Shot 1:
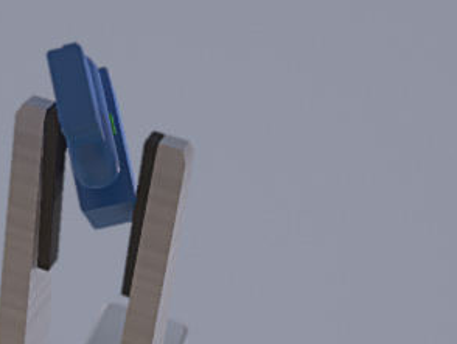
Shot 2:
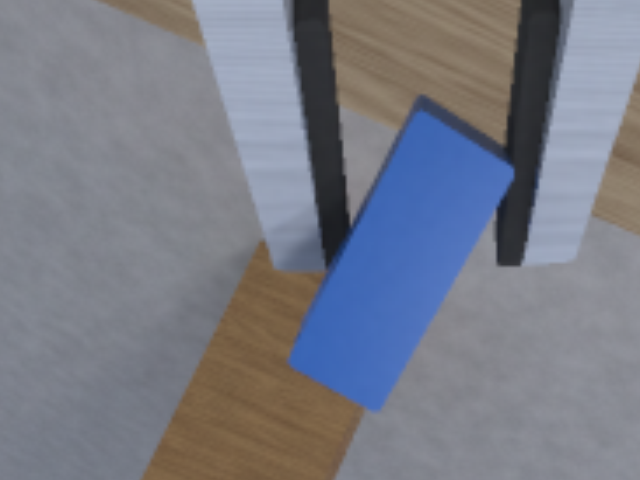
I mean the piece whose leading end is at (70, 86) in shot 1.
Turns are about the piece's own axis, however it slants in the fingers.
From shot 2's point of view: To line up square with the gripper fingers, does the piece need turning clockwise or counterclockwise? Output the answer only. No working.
counterclockwise
